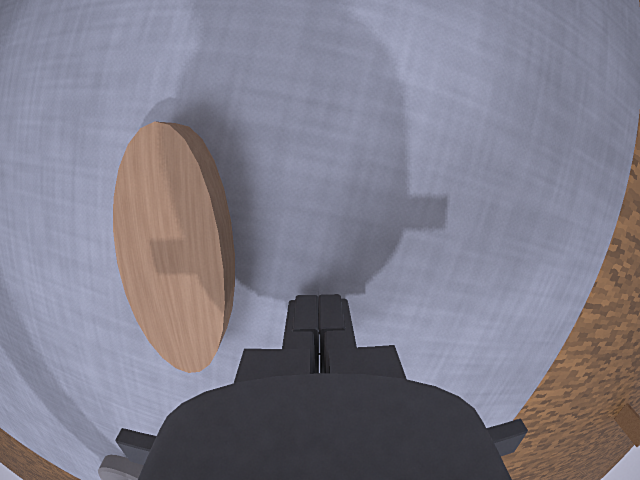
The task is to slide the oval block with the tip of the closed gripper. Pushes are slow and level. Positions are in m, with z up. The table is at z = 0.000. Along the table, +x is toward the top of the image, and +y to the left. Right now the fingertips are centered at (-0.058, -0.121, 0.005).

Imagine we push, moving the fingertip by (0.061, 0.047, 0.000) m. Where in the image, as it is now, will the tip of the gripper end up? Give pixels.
(203, 188)

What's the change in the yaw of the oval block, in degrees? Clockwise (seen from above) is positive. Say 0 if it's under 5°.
-23

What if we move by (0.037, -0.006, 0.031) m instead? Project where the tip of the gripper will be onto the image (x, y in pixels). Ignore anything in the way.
(337, 273)

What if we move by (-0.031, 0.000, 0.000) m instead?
(318, 368)

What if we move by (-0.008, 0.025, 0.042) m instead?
(251, 398)
